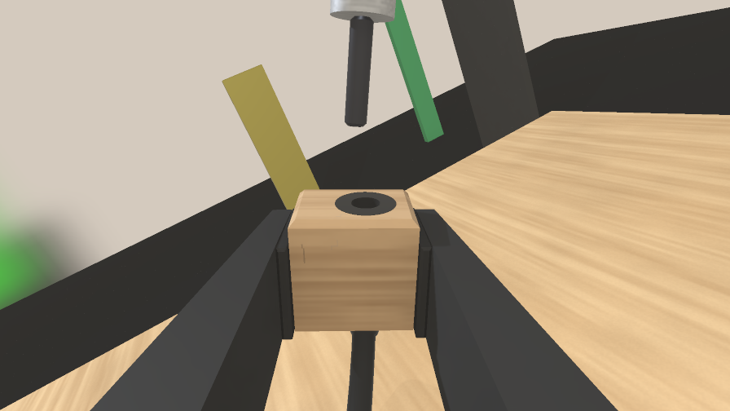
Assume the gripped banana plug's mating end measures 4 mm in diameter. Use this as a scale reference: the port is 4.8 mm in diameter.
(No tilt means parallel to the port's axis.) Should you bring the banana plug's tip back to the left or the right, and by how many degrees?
The right, 4°
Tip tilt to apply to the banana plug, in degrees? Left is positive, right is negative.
-4°
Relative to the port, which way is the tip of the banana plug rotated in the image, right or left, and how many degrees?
Left, 4 degrees
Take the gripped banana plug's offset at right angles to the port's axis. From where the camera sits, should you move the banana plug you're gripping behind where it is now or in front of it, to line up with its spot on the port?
In front
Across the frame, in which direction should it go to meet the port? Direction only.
right
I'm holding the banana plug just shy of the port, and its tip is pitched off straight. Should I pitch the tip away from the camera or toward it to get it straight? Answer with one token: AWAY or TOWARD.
AWAY
